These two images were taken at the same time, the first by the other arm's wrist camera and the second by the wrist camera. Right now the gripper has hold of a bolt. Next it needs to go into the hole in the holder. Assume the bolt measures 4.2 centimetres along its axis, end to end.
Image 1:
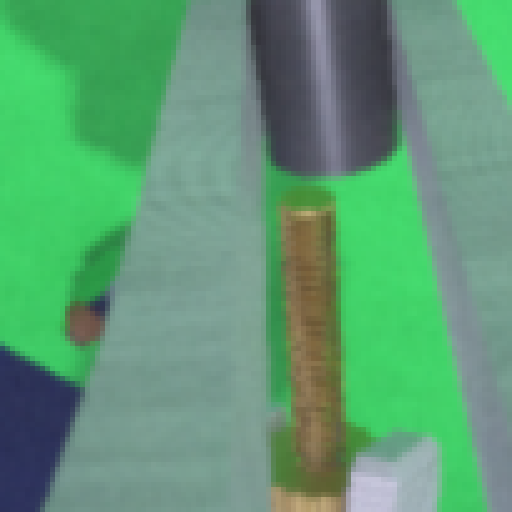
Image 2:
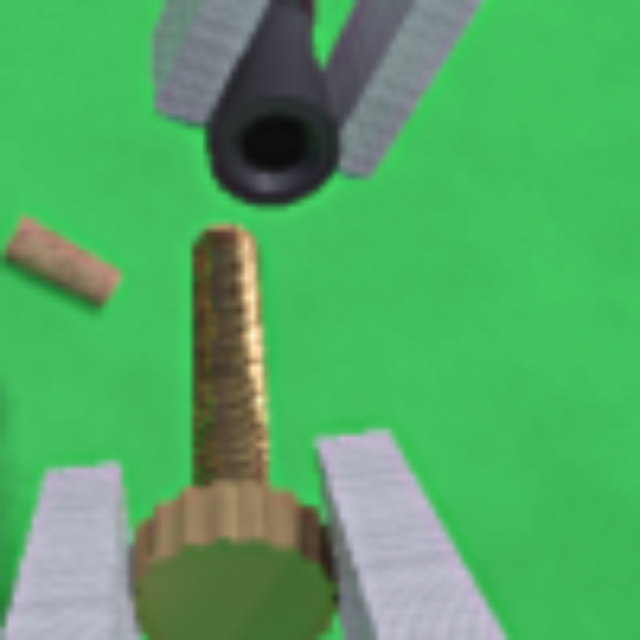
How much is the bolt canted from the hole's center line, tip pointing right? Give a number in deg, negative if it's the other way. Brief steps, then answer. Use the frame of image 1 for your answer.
Tip at (307, 197)
30 mm back along its center line: (319, 416)
If it were straight, that would be at (337, 420)
The difference has a component of 18.1 px left
At about 9.15 px/mm, that's 18.1 / 9.15 = 2.0 mm
Its rear end leans asin(2.0 / 30) = 4° that way, so its tip points right
Answer: 4
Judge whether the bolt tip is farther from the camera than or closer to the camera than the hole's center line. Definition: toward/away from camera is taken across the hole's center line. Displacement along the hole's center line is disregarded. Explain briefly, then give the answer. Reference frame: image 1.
Image 1: tip at (307, 197), hole at (333, 146)
Image 2: tip at (225, 248), hole at (274, 152)
Let g be the gap along the axis, d the offset away from image 1's camera, and s the offset to the right in image 1
s ≈ -3.1 mm
In image 1 it looks 5.0 mm out along the axis: 0.89 g - 0.46 d - 0.01 s = 5.0
In image 2 it looks 7.4 mm out along the axis: 0.55 g + 0.68 d + 0.48 s = 7.4
Solving: g = 8.7 mm, d = 6.0 mm
Answer: Farther
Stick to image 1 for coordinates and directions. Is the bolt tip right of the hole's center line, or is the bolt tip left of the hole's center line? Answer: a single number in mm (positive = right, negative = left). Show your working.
Tip at (307, 197), hole at (333, 146)
Gap along the axis ≈ 8.7 mm
Pushed straight in, it lands at (297, 122)
Its miss has a component of 33.0 px left
Scale that way ≈ 10.54 px/mm
Offset = 33.0 / 10.54 = 3.1 mm
Answer: -3.1
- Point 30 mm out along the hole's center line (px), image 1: (363, 391)
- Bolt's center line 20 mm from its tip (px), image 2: (228, 398)
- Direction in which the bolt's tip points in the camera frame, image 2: [-0.03, -0.43, 0.90]
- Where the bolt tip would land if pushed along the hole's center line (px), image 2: (216, 193)
